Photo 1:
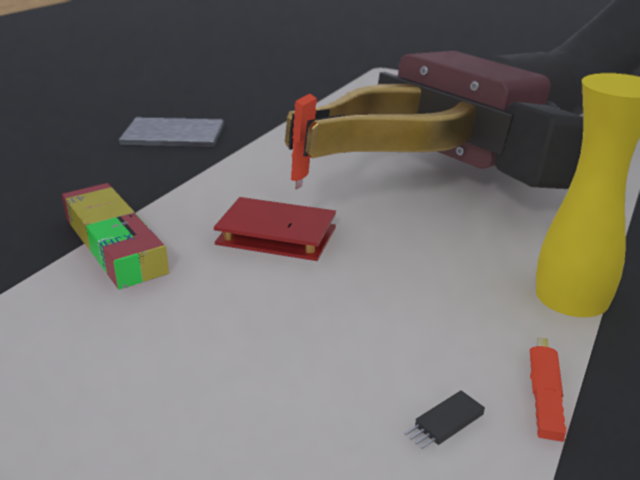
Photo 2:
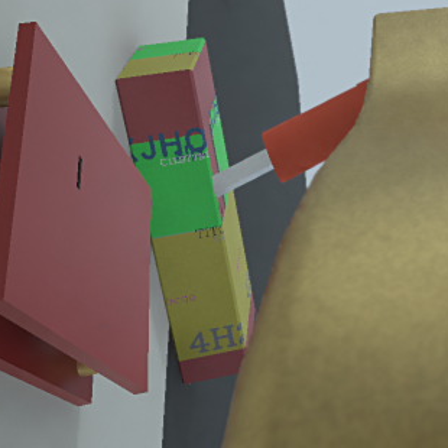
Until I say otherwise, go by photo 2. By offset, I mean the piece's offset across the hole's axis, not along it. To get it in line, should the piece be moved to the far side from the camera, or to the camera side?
To the far side from the camera, 5.3 mm.
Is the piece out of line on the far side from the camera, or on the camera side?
On the camera side, 5.3 mm.
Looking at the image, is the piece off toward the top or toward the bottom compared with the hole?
It's off toward the bottom of the image.
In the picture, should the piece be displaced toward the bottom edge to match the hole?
No
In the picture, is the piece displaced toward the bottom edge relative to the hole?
Yes
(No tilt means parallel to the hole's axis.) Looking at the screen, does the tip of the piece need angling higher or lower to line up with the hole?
Higher
